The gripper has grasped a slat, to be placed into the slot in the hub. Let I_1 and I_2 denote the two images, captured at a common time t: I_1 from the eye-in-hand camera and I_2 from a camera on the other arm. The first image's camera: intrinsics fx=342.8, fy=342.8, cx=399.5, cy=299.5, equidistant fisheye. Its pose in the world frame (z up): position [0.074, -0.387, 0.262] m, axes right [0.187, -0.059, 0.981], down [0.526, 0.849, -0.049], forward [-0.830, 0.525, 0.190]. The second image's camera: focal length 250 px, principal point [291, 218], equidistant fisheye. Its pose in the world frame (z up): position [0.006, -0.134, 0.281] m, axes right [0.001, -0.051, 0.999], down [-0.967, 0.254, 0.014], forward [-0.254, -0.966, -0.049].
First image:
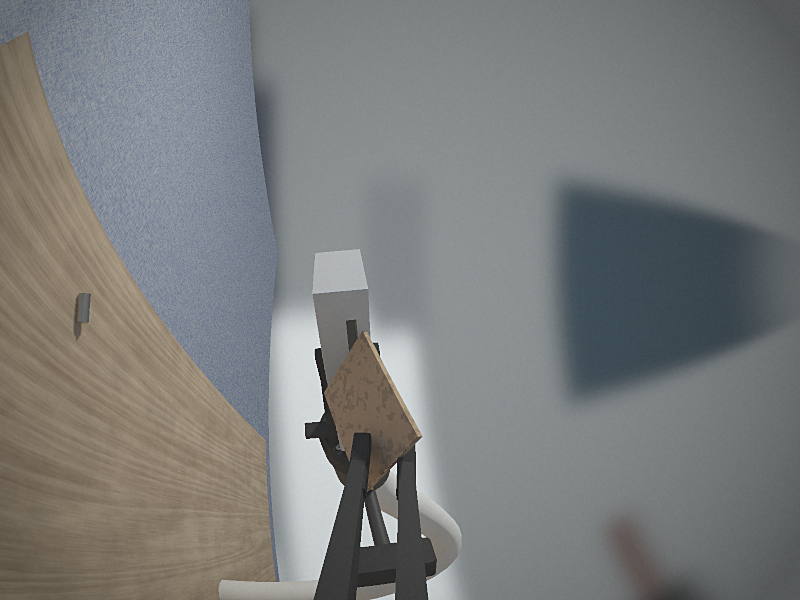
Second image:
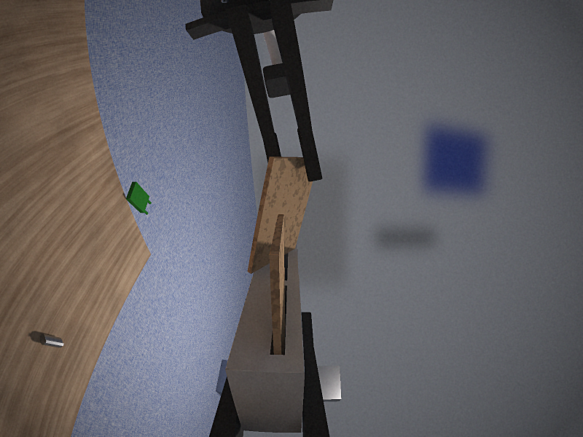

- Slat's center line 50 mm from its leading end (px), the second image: [292, 177]
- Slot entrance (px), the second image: [283, 261]

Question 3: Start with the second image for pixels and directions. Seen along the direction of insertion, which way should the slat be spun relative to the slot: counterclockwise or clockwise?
It should be spun counterclockwise.

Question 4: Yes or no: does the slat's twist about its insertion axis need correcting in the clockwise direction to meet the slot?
No

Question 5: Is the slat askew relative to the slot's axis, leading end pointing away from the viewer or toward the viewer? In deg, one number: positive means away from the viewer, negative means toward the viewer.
7

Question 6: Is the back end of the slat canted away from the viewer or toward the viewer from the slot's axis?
Toward

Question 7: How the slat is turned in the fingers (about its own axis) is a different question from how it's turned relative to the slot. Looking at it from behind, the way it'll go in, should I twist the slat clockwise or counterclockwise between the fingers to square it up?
counterclockwise
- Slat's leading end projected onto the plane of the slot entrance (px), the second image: [273, 262]
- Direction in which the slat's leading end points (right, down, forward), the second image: [-0.22, 0.91, 0.35]
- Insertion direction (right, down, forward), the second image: [0.00, 0.97, 0.25]
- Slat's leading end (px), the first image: [343, 363]
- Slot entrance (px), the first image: [354, 358]

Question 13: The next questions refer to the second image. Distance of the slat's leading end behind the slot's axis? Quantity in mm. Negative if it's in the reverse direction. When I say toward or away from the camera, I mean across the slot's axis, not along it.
-1.1

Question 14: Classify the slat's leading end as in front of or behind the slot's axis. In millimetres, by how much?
In front, 1.1 mm
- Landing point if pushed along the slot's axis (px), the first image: [343, 361]
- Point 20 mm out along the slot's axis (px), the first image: [358, 386]
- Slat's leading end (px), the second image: [273, 259]
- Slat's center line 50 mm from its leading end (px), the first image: [379, 446]
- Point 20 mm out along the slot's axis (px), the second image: [283, 229]
